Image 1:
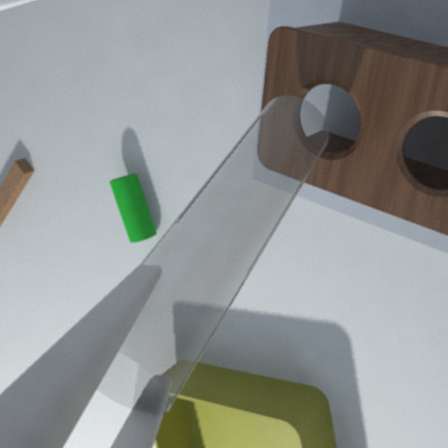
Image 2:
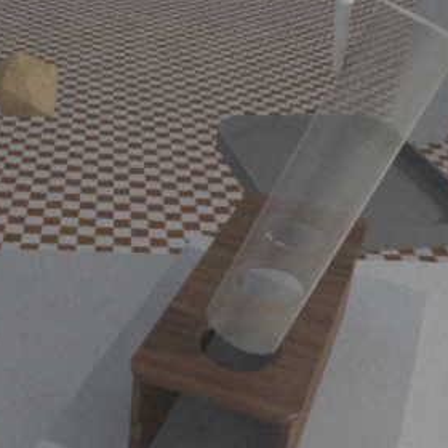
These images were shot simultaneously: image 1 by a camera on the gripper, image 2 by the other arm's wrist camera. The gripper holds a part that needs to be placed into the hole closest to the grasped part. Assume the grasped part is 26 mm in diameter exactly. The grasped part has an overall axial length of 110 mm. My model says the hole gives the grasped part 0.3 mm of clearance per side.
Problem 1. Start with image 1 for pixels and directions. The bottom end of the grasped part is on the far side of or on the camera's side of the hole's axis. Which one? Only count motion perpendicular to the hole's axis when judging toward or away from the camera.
far side
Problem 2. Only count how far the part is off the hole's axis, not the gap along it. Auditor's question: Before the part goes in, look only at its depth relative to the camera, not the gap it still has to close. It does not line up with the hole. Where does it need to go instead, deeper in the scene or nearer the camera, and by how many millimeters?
Nearer the camera, 7 mm
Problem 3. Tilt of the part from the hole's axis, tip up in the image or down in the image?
up
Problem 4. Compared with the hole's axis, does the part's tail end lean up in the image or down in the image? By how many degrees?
21° down
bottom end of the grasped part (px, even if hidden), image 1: [296, 125]
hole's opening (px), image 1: [327, 120]
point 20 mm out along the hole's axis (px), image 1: [299, 132]
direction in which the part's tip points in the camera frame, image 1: [0.34, -0.61, 0.71]
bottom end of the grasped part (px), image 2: [240, 330]
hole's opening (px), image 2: [237, 343]
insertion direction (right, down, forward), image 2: [-0.06, 0.85, 0.52]
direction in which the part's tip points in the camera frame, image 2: [-0.41, 0.81, 0.42]
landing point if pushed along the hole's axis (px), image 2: [236, 355]
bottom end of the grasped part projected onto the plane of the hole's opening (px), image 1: [311, 119]
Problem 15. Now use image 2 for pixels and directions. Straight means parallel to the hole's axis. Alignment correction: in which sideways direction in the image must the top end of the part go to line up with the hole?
Left
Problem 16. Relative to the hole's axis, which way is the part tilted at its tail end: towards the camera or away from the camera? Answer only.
away
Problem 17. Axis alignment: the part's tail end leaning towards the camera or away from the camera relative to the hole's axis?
away
